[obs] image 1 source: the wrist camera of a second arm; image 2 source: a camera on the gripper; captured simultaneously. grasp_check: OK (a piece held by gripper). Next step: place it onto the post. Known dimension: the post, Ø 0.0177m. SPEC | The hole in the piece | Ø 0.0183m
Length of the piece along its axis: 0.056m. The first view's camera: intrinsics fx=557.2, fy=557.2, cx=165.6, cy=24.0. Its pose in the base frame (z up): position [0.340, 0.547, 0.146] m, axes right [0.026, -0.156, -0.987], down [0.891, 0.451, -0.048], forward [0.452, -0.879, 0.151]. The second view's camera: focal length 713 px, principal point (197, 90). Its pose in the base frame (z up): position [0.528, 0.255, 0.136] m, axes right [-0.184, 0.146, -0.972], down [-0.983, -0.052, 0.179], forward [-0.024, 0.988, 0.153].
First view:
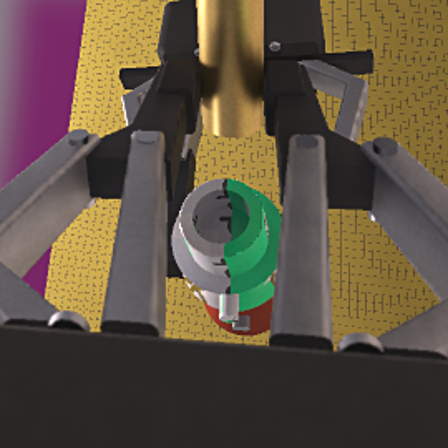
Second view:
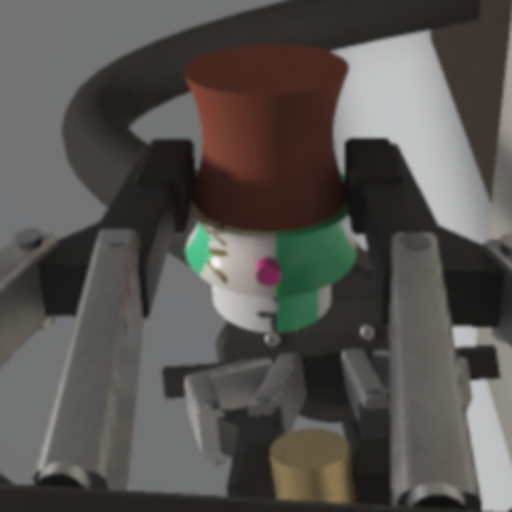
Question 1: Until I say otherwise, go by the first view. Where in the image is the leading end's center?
(220, 215)

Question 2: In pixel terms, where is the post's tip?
(232, 119)

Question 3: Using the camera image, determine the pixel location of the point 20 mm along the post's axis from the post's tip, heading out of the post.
(233, 174)

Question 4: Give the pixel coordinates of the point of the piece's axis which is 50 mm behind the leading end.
(243, 281)

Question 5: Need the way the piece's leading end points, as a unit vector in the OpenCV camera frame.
[-0.23, -0.72, -0.65]

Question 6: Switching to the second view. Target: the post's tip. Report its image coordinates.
(309, 447)

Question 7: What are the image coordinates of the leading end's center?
(271, 295)

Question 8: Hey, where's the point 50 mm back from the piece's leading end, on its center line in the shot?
(266, 92)

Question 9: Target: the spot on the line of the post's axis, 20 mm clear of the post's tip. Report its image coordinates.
(297, 360)

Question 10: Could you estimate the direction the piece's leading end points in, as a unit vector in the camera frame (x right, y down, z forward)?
[0.06, 0.94, 0.33]

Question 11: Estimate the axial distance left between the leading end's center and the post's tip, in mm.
34.3 mm

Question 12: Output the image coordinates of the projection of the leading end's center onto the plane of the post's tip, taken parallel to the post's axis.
(291, 442)

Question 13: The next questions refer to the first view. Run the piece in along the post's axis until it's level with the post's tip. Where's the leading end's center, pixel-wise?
(218, 124)

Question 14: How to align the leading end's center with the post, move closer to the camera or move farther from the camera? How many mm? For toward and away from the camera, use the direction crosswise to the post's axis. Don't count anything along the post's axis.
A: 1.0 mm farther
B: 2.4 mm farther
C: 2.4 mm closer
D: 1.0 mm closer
B

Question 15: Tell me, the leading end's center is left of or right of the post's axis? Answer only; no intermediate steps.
left

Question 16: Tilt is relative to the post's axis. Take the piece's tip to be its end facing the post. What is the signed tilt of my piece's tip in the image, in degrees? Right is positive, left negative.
-8°

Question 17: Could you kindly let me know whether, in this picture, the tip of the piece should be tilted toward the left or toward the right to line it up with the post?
The tip should be tilted toward the right.

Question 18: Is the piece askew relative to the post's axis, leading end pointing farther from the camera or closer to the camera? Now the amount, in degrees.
closer, 18 deg

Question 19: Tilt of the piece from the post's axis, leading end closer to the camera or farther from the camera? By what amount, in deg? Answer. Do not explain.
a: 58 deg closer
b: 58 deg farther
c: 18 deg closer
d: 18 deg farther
c

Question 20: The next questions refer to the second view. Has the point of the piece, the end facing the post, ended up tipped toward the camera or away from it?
Away from it
